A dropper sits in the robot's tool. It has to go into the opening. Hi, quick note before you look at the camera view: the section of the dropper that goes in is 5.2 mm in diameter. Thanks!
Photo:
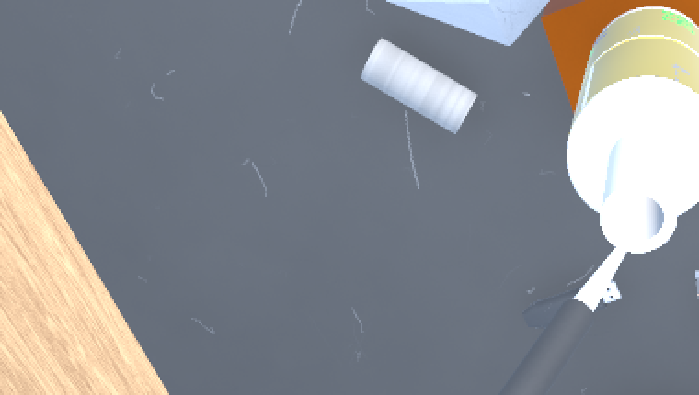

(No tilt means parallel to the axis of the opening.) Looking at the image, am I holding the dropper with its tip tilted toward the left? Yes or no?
No
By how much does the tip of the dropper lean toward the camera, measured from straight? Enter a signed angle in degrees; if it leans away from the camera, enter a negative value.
10°
